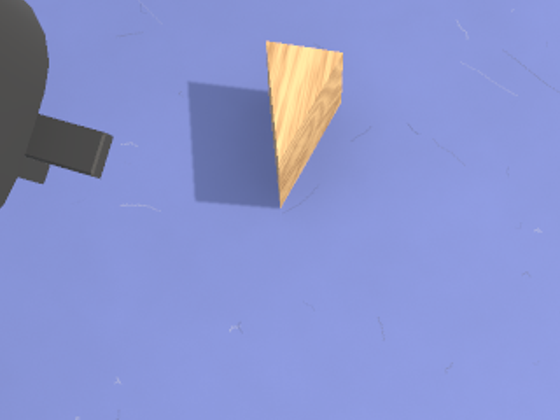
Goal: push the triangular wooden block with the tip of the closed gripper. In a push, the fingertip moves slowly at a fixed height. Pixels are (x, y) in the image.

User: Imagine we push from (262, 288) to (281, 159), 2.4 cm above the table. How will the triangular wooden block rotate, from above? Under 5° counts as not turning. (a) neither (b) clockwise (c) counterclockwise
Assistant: a
